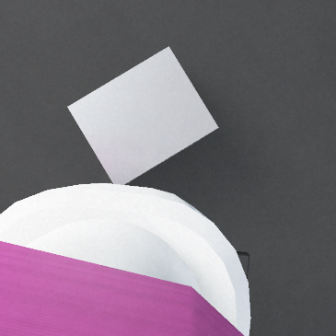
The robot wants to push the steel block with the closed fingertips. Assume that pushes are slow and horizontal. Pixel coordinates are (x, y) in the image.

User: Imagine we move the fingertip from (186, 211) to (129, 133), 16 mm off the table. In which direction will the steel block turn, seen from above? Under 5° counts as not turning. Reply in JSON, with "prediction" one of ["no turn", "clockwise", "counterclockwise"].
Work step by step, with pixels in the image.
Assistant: In the image, it goes mostly up.
The center of mass is at (143, 121).
The push's line passes left of the center of mass.
Pushing up, left of the center of mass, turns it clockwise.
Answer: {"prediction": "clockwise"}
